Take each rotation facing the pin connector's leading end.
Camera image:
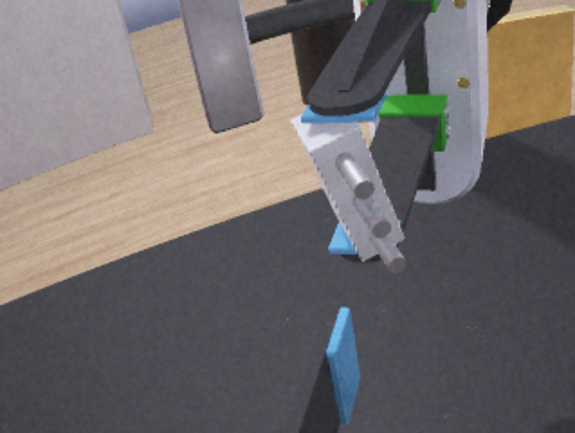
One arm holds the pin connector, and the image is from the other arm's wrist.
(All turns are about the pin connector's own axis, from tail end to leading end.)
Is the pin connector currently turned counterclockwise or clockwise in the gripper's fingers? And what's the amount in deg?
counterclockwise, 12°
